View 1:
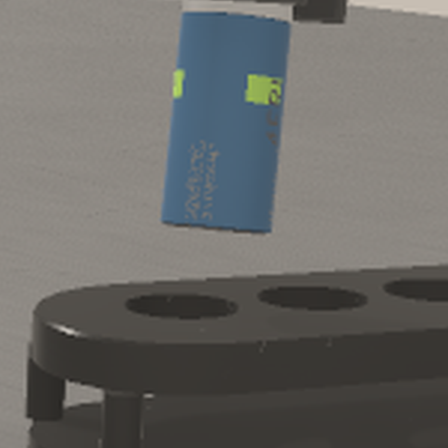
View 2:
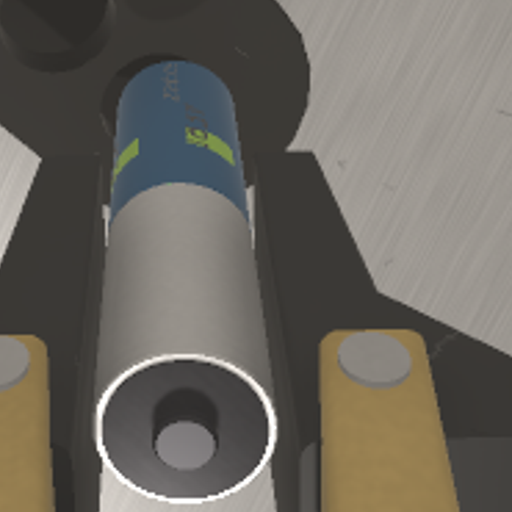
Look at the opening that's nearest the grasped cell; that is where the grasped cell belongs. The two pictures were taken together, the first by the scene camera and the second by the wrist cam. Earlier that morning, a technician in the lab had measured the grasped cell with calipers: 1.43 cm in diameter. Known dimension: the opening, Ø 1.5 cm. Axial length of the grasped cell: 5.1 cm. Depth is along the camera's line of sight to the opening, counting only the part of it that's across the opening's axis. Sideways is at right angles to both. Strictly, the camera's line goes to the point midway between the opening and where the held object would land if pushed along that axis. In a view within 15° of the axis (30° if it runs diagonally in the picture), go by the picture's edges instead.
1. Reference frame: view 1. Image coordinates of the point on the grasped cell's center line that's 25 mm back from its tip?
(235, 34)

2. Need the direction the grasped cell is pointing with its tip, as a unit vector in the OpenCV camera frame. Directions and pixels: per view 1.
[-0.09, 0.98, -0.17]

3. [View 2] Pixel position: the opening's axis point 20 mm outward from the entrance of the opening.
(191, 186)

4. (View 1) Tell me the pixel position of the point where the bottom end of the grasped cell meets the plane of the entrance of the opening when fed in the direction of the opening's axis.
(212, 310)

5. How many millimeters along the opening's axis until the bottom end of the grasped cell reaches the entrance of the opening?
10.3 mm

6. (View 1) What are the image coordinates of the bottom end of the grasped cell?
(215, 229)

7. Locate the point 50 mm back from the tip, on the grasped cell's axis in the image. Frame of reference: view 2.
(185, 432)

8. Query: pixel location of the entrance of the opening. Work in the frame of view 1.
(181, 306)

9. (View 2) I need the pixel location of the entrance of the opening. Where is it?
(156, 105)

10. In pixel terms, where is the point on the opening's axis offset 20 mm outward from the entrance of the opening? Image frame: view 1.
(187, 150)

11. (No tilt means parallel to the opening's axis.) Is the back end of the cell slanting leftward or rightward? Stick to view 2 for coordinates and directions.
It slants leftward.

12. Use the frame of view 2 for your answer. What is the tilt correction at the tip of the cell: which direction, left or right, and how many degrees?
Left, 11°

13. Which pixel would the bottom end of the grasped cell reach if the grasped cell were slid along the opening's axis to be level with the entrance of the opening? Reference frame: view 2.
(159, 75)

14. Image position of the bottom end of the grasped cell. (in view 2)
(175, 112)

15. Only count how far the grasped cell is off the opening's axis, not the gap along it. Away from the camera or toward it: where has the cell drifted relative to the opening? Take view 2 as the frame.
Toward it

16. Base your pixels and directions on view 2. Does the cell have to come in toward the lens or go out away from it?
out
